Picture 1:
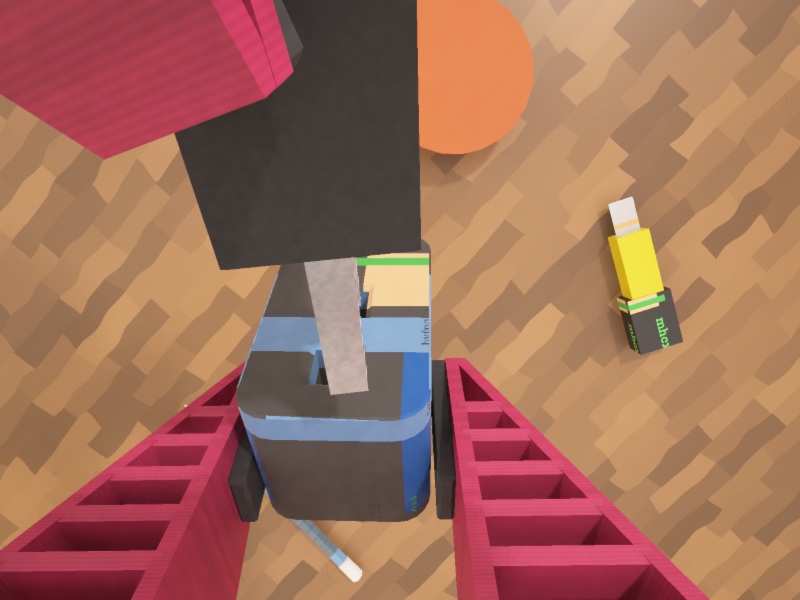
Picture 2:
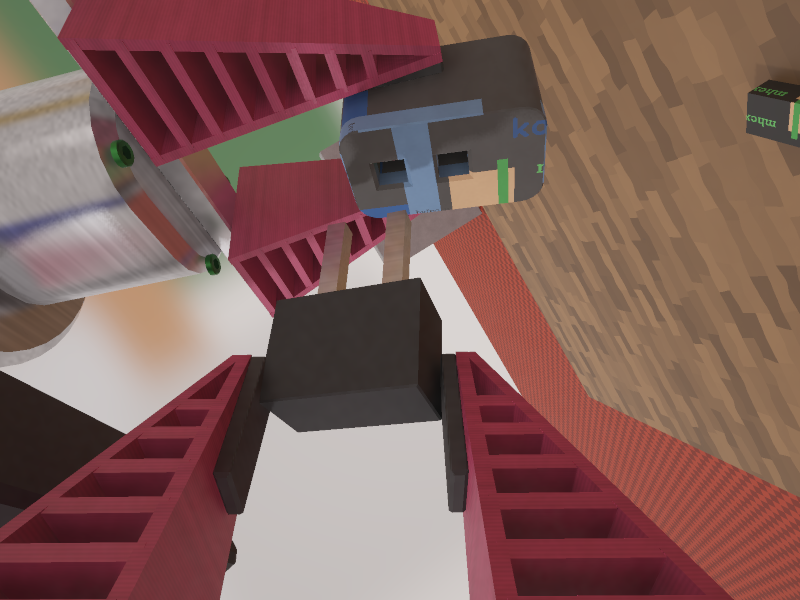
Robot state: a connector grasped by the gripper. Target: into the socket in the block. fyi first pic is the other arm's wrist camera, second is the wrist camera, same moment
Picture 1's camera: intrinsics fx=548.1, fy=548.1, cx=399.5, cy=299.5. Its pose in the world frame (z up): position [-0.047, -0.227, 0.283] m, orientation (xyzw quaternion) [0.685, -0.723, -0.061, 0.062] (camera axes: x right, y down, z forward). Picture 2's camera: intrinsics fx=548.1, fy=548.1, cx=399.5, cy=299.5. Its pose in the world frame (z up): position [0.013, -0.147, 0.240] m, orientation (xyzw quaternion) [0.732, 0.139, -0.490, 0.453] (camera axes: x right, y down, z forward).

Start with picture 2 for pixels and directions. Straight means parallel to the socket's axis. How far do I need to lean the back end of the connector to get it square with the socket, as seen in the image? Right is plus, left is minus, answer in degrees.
3°
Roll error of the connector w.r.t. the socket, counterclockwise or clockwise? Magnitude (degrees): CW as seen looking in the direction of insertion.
9 degrees counterclockwise
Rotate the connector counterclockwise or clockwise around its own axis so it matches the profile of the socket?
clockwise
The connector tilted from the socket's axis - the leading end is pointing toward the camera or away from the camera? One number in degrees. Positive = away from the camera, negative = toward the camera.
0
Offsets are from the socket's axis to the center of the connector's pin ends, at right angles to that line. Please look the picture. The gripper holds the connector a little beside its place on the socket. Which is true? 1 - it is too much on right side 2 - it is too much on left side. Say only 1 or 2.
2
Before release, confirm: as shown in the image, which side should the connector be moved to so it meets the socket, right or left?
Right
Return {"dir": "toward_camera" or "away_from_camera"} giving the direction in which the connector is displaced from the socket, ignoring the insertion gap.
{"dir": "away_from_camera"}
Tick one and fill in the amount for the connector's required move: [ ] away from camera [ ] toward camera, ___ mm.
Toward camera, 4.7 mm
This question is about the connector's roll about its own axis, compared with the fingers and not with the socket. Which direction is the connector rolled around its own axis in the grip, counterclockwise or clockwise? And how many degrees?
17 degrees counterclockwise
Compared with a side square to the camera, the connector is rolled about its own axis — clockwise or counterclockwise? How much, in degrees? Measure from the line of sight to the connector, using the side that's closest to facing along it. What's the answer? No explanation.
25 degrees counterclockwise
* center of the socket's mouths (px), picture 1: (340, 329)
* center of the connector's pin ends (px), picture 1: (346, 334)
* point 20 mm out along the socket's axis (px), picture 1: (322, 194)
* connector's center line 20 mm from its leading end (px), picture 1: (320, 162)
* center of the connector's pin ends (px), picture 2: (369, 223)
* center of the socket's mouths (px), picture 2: (422, 171)
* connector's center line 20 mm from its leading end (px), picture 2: (360, 312)
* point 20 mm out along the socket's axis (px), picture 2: (425, 252)
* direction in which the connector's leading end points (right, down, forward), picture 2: [0.04, -0.83, 0.56]
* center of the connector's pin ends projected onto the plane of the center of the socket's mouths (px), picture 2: (370, 188)
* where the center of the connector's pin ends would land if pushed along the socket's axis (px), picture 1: (353, 392)
